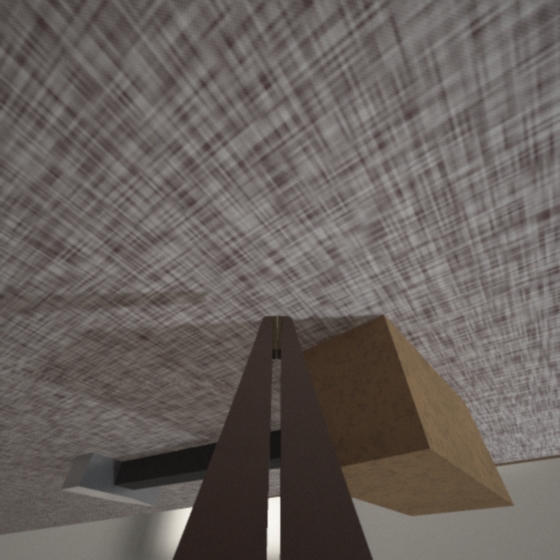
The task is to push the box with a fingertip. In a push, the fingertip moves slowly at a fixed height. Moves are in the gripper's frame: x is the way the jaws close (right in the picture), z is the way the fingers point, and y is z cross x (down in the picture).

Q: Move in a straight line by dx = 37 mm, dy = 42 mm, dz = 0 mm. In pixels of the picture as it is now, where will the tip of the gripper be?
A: (350, 375)

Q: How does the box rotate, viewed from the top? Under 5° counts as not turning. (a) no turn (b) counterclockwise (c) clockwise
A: a

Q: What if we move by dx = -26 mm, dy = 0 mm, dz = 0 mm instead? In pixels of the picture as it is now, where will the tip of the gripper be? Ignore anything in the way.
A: (211, 319)

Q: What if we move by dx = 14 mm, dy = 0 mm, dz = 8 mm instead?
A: (310, 304)

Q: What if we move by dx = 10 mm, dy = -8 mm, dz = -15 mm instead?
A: (305, 341)

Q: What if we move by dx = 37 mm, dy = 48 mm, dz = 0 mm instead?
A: (348, 381)

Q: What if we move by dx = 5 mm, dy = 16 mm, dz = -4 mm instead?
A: (289, 351)

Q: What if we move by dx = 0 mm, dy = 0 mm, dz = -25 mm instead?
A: (276, 379)
